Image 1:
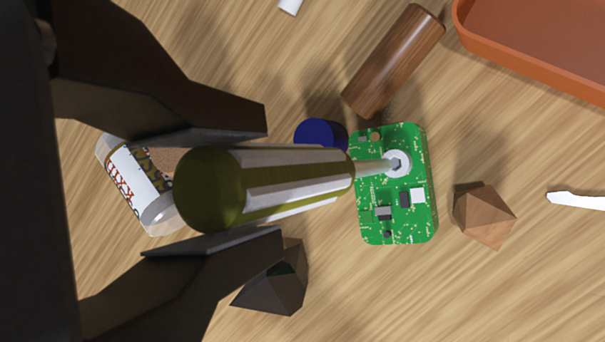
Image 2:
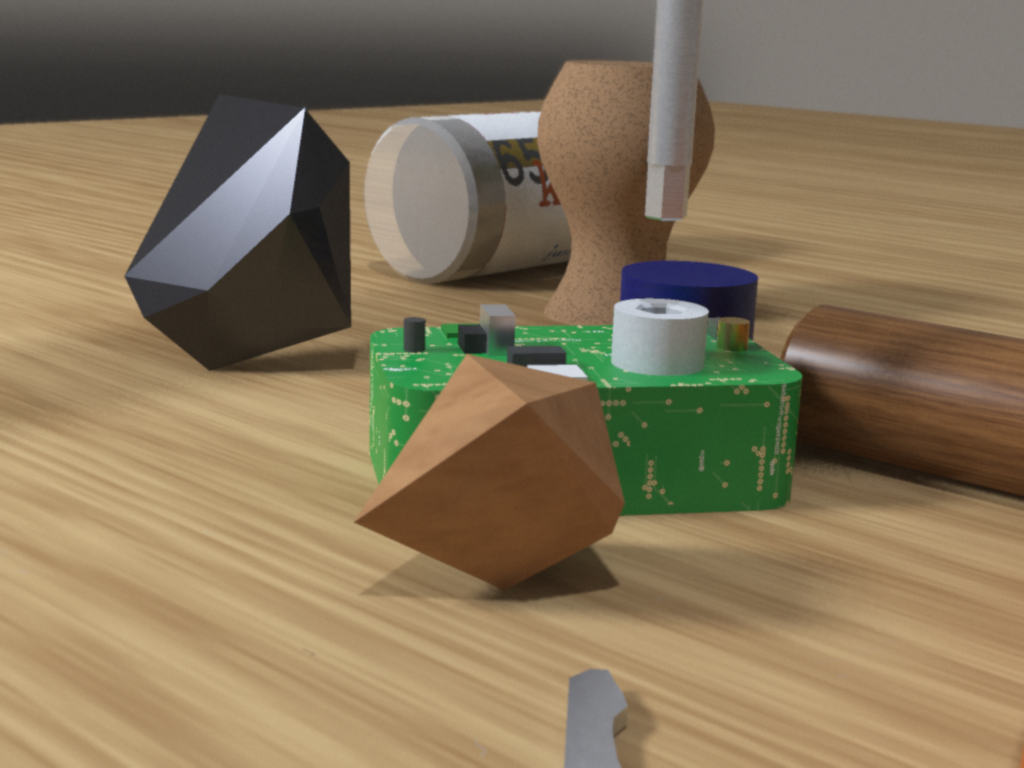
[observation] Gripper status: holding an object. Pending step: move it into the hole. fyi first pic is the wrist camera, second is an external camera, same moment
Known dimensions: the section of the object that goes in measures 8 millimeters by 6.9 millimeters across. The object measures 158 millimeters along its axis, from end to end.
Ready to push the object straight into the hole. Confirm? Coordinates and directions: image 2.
Yes. It's lined up and straight, so push it straight in.
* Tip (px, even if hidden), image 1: (387, 164)
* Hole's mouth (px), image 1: (394, 163)
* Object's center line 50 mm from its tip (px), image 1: (359, 168)
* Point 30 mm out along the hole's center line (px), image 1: (381, 165)
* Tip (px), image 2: (665, 217)
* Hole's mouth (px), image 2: (661, 308)
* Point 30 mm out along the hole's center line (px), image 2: (671, 146)
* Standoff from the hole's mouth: 0.0170 m
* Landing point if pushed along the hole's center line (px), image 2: (660, 308)
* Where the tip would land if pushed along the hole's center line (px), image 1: (394, 164)
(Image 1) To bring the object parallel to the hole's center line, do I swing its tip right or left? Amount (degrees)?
0°
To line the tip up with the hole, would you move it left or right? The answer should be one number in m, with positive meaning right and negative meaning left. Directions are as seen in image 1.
0.0000
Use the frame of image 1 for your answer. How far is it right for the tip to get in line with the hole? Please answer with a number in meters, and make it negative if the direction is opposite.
0.0000
